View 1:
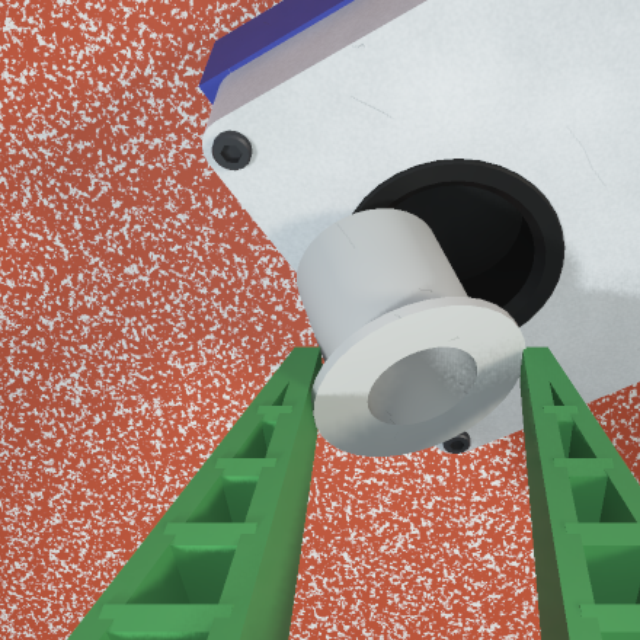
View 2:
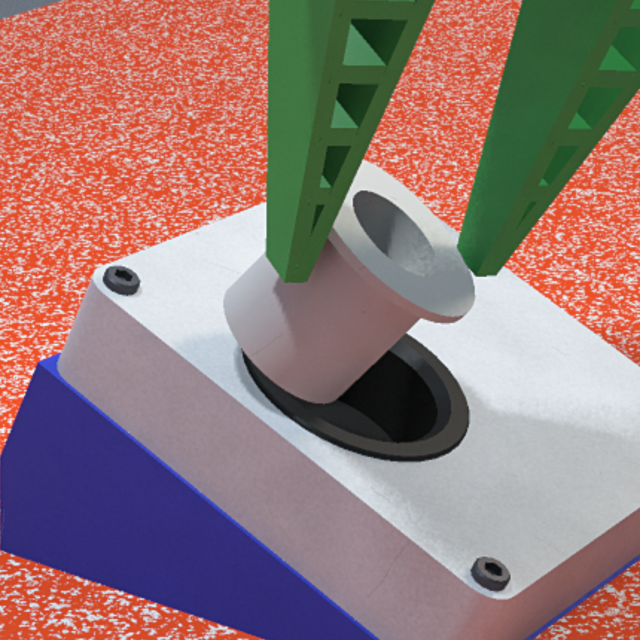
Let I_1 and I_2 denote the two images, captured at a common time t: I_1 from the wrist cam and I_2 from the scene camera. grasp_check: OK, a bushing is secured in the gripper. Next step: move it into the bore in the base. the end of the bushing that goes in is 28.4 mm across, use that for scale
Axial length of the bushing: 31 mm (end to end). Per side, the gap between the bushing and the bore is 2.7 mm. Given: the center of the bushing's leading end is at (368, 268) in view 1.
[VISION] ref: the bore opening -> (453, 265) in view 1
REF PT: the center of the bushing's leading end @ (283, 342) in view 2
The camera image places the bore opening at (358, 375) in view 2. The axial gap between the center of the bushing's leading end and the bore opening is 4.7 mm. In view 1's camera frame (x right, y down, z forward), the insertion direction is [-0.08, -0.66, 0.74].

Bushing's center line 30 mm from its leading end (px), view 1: (421, 382)
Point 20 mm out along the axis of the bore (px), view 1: (462, 327)
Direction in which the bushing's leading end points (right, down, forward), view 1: [-0.36, -0.73, 0.59]
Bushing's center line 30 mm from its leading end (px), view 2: (390, 237)
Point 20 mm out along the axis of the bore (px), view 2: (398, 292)
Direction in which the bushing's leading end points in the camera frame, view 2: [-0.65, 0.64, 0.42]
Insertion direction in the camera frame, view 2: [-0.37, 0.78, 0.50]
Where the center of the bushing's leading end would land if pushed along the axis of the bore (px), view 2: (274, 362)
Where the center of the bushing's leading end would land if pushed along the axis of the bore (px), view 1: (368, 254)
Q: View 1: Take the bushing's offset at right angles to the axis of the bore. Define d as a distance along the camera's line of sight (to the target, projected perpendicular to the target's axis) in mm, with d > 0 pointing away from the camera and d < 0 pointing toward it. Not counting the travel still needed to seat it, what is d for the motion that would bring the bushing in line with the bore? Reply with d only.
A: 4.2
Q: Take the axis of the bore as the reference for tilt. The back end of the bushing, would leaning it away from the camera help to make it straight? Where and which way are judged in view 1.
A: No
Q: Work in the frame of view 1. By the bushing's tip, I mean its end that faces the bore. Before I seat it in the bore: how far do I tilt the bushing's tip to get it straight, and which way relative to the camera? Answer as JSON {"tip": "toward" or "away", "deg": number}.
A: {"tip": "away", "deg": 10}
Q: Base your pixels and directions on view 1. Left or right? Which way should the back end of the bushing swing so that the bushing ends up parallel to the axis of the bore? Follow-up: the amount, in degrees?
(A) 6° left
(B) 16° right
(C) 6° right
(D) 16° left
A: D
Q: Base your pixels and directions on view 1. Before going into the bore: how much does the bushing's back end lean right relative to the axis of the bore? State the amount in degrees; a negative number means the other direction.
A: 16
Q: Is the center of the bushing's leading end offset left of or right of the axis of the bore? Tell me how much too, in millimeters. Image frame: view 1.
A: Left, 16.7 mm
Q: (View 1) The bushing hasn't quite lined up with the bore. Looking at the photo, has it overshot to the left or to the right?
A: It has overshot to the left.
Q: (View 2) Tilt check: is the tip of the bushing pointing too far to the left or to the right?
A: left
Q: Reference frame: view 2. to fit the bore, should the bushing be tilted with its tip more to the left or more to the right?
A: right
